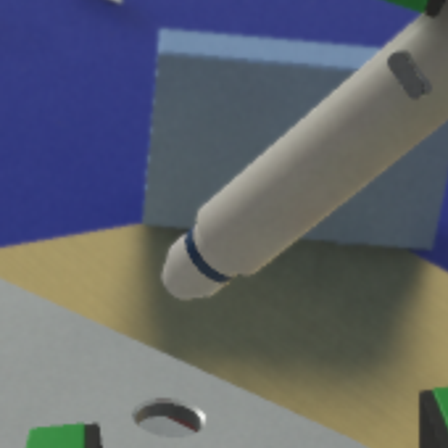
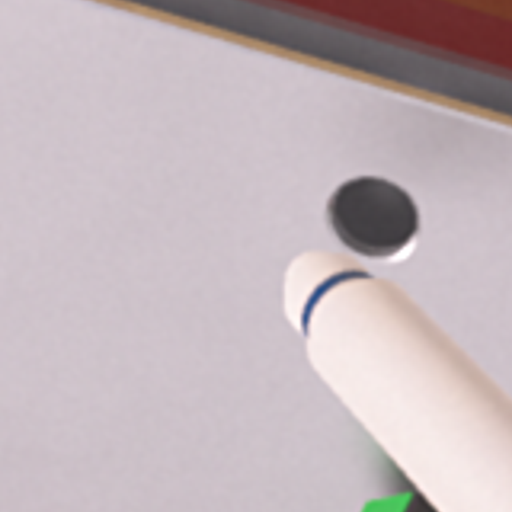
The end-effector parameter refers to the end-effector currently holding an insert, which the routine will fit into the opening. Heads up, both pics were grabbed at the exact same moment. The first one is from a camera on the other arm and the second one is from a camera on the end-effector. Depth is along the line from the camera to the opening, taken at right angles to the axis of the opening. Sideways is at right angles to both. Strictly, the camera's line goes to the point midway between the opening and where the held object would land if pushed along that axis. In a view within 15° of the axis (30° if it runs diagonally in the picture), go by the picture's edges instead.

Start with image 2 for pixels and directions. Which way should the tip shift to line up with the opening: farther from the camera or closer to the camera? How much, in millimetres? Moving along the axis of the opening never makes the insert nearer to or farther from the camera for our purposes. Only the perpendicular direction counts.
2 mm farther
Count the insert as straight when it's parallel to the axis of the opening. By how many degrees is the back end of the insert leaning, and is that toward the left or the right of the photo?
37°, toward the right.
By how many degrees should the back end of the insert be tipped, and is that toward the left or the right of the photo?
37°, toward the left.
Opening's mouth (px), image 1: x=169, y=417
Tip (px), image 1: x=176, y=283
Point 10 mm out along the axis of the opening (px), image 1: x=177, y=347
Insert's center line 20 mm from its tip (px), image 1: x=287, y=190
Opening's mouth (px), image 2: x=373, y=220
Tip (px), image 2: x=308, y=274
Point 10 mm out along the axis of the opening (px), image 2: x=351, y=271
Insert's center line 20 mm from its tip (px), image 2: x=419, y=393
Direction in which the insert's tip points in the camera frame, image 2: [-0.49, -0.54, 0.69]
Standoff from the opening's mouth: 17 mm
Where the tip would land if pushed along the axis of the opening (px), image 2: x=348, y=188
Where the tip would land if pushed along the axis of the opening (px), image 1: x=163, y=401
